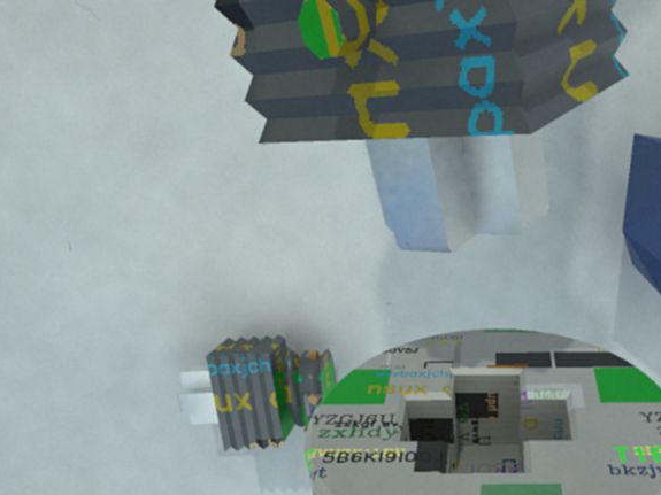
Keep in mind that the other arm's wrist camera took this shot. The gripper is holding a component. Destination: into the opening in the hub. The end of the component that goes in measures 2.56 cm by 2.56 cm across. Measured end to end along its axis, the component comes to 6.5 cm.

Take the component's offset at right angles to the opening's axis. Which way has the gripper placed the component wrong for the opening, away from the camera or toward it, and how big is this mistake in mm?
Away from the camera, 14.2 mm.

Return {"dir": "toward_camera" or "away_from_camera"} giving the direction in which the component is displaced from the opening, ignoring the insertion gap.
{"dir": "away_from_camera"}

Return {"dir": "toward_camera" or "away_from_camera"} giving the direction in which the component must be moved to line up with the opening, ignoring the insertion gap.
{"dir": "toward_camera"}

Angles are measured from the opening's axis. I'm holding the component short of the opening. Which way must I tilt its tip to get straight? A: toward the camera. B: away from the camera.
B

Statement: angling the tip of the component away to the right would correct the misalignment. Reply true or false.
false

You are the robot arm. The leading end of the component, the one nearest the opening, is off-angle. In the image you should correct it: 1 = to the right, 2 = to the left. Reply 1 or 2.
2

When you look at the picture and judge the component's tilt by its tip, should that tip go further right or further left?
The tip should go further left.

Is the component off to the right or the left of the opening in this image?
The left
